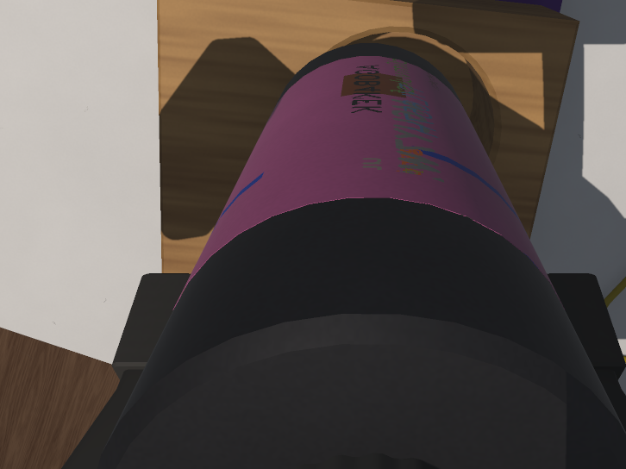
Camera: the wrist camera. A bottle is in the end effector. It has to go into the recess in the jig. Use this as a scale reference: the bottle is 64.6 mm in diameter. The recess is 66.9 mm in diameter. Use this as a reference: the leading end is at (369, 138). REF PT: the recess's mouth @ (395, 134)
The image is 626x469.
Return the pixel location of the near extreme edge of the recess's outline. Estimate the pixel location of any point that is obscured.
(388, 33)
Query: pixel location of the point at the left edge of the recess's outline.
(295, 141)
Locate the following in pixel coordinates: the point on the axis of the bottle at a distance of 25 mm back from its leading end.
(369, 167)
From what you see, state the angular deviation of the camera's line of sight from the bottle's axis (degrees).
20
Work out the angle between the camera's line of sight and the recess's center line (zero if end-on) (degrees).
18
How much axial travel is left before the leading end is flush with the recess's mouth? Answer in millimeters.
0.8 mm
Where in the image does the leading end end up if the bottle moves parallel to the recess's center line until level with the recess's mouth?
(369, 137)
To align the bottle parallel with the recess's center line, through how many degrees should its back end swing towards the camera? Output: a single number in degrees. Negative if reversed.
+1
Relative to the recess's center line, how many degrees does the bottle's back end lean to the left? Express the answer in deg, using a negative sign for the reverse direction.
0
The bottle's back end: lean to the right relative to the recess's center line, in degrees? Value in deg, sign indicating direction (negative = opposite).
0
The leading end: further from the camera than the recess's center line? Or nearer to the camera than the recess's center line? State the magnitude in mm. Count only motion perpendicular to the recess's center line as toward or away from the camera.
0.7 mm further
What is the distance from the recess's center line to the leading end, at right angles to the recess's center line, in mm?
8.8
